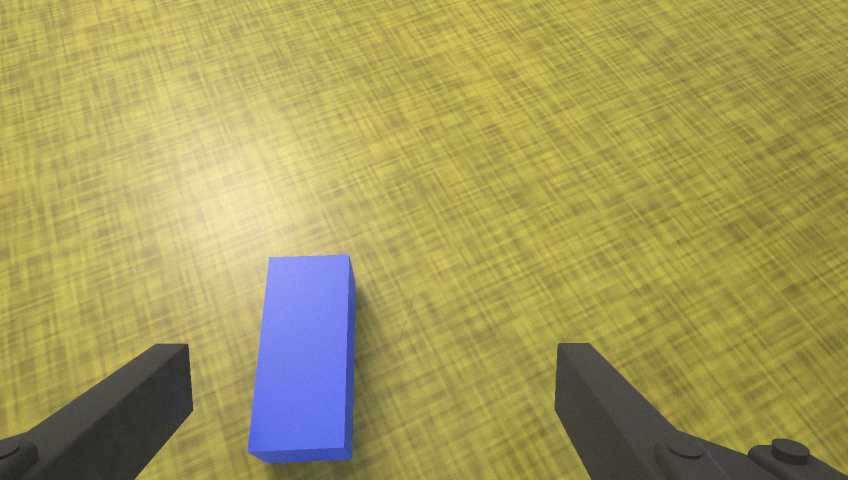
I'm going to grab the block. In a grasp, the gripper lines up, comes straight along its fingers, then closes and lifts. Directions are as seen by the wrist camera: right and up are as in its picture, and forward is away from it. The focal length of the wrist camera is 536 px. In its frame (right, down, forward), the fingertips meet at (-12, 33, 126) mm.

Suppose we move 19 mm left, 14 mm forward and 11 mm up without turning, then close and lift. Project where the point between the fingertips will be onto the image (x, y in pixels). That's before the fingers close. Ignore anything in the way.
(305, 322)

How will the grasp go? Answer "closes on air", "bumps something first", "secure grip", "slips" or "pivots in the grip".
closes on air

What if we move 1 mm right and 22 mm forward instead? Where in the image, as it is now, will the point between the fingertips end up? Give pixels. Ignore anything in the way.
(383, 357)

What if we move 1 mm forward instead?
(374, 376)
